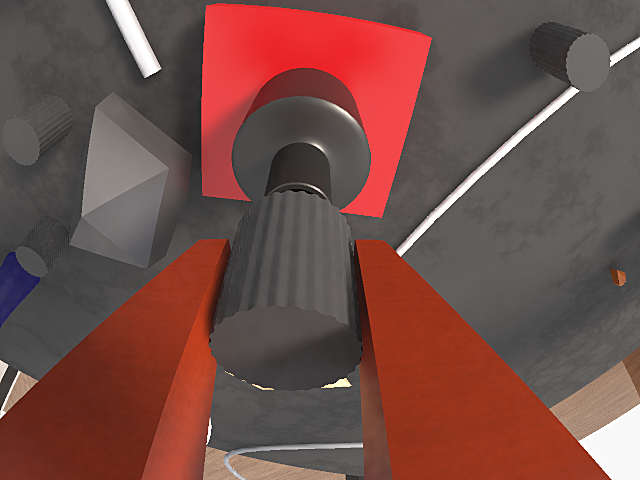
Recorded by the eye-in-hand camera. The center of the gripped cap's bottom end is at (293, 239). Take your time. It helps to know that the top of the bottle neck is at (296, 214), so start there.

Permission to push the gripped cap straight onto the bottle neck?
Yes. It's lined up and straight, so push it straight on.
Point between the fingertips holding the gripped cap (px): (291, 251)
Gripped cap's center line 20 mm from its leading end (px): (287, 327)
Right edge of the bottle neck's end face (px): (332, 216)
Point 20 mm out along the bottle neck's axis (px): (291, 287)
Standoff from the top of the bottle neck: 8 mm
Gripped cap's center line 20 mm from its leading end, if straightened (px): (287, 327)
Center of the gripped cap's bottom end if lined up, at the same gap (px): (294, 239)
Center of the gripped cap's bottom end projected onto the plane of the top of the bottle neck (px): (295, 214)
